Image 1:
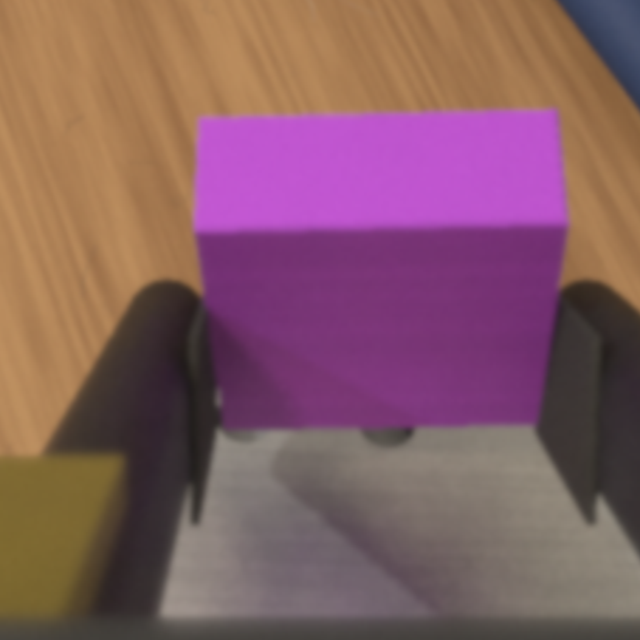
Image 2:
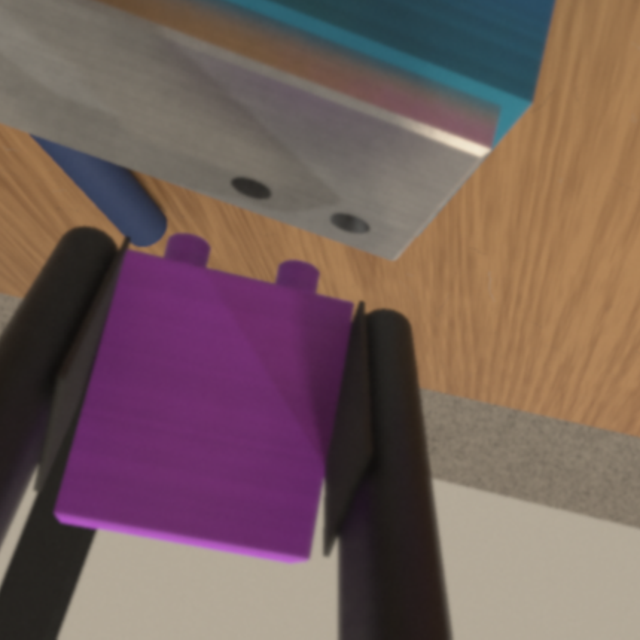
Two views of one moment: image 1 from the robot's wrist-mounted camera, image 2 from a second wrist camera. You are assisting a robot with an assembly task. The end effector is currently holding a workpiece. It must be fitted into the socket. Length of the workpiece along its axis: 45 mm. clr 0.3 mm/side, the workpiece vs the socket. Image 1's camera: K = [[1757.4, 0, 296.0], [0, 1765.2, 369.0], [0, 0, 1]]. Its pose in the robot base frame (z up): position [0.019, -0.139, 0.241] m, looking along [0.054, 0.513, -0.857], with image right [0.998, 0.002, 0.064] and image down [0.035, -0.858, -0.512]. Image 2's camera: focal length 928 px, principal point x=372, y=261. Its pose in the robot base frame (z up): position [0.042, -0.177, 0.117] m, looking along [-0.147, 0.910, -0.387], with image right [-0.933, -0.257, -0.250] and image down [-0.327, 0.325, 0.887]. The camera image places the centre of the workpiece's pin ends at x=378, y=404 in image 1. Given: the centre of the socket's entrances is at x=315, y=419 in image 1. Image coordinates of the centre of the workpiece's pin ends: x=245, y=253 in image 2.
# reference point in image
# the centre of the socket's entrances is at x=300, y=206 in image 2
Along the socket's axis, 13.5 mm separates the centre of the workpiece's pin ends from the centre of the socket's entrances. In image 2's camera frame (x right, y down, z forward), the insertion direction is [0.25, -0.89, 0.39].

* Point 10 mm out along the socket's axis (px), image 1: x=322, y=378
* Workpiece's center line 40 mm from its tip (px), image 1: x=379, y=196
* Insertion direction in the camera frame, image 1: [-0.06, 0.51, 0.86]
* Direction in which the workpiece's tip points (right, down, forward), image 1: [0.04, 0.52, 0.85]
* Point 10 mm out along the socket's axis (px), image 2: x=284, y=257
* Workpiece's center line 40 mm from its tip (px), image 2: x=188, y=508
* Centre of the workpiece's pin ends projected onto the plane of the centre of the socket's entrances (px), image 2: x=270, y=181
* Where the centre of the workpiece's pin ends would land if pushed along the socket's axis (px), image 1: x=367, y=458
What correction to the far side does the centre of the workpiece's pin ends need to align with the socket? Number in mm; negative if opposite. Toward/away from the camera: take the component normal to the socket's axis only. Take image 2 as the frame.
5
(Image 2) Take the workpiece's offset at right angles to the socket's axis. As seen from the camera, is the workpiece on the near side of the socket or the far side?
near
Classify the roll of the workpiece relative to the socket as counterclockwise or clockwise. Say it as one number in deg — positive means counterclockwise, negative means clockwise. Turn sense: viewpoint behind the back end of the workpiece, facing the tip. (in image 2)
0.0
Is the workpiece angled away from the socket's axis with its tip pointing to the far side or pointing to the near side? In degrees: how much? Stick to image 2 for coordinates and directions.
Near side, 0.6°
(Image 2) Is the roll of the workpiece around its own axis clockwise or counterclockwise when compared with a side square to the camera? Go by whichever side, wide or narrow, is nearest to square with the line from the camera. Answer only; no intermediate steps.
Clockwise
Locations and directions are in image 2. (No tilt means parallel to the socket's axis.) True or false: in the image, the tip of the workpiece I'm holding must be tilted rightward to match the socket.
True
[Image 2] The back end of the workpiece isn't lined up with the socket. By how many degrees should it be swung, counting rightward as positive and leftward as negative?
-5.8°
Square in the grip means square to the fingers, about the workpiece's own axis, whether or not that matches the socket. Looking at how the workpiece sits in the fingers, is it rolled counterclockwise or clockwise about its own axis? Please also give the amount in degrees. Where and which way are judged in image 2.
Clockwise, 0.1°
